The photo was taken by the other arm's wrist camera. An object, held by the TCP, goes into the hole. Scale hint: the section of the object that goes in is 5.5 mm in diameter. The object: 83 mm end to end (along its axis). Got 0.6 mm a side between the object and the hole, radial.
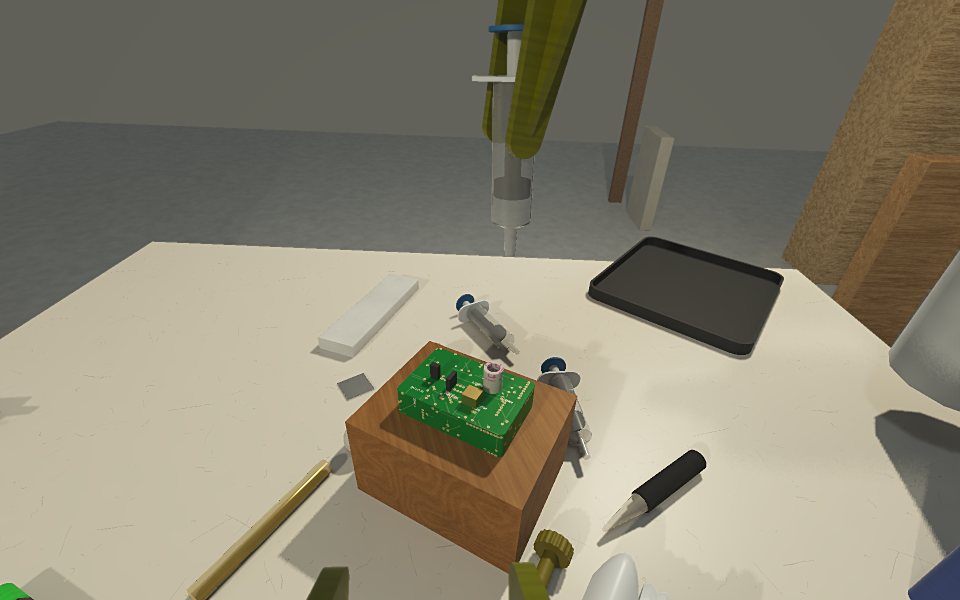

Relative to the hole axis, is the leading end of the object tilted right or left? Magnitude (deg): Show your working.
Leading end at [509, 255]
50 mm back along its center line: [514, 131]
If it were straight, that would be at [519, 133]
The difference has a component of 5.0 px left
At about 2.7 px/mm, that's 5.0 / 2.7 = 1.9 mm
Its rear end leans asin(1.9 / 50) = 2° that way, so its leading end points right
Answer: 2° right
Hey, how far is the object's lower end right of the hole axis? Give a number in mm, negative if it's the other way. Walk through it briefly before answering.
Leading end at [509, 255], hole at [493, 367]
Gap along the axis ≈ 62.7 mm
Pushed straight in, it lands at [501, 366]
Its miss has a component of 7.8 px right
Scale that way ≈ 1.98 px/mm
Offset = 7.8 / 1.98 = 3.9 mm
Answer: 3.9
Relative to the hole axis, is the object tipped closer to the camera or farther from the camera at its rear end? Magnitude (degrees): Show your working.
If it were straight, the object would be seen about 63° from end-on
It's seen about 67° from end-on
Its rear end leans 67 - 63 = 4° farther from the camera, so its leading end points closer to the camera
Answer: 4° farther
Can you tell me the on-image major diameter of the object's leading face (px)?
10
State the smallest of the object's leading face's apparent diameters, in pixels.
4
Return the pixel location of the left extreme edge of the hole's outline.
[487, 367]
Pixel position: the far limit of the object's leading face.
[510, 253]
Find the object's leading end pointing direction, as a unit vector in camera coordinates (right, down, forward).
[0.00, 0.88, 0.48]
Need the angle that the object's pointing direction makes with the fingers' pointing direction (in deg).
11
